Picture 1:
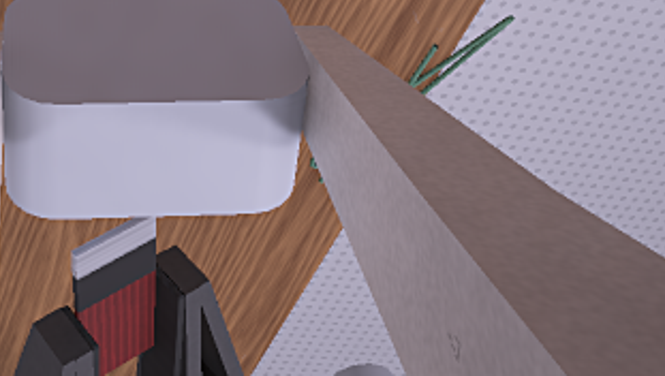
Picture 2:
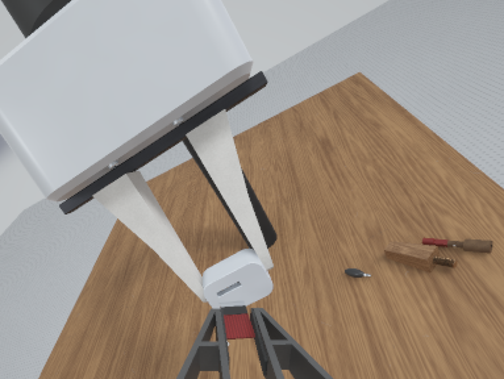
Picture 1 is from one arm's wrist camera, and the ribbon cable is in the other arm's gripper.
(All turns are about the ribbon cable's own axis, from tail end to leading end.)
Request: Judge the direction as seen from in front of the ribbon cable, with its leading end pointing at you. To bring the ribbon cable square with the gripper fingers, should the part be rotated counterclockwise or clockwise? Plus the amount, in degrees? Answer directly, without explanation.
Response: 1.7 degrees counterclockwise
